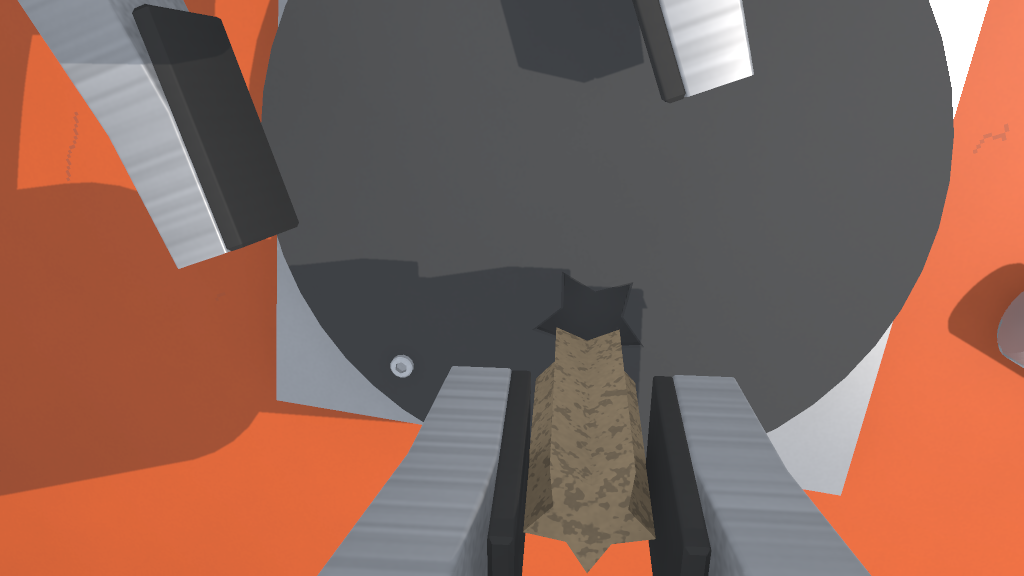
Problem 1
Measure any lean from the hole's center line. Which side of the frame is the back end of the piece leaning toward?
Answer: Right
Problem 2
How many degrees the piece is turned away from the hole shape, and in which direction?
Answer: 6° counterclockwise
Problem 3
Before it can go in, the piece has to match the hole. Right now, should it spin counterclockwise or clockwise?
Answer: clockwise
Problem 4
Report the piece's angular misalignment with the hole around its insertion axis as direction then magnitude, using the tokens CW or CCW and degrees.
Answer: CCW 6
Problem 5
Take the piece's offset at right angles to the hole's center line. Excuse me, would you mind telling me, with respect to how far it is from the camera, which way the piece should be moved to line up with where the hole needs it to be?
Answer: Farther from the camera
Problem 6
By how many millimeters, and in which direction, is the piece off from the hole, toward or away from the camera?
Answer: 2.3 mm toward the camera
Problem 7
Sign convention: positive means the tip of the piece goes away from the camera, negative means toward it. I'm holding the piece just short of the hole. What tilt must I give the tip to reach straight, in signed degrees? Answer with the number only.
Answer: 2
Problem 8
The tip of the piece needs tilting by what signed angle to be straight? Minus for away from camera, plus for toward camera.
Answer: -2°
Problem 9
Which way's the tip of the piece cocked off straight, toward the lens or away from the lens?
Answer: Toward
